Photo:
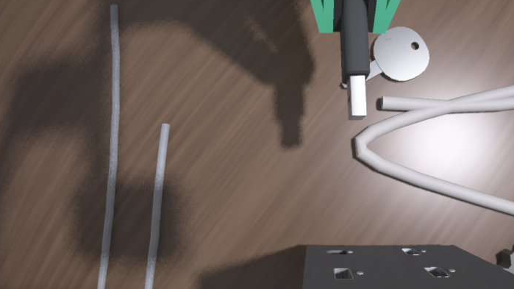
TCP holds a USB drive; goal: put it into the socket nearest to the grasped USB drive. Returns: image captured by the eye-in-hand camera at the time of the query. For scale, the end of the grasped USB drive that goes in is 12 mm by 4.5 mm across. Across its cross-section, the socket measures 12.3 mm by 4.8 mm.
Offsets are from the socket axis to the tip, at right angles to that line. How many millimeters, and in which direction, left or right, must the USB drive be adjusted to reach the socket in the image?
3.3 mm, left
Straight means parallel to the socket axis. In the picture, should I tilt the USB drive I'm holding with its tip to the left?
Yes
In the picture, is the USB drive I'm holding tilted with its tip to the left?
No
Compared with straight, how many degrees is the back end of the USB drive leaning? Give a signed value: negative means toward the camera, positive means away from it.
-2.8°
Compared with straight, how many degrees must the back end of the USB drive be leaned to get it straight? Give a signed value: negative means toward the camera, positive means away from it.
+2.8°
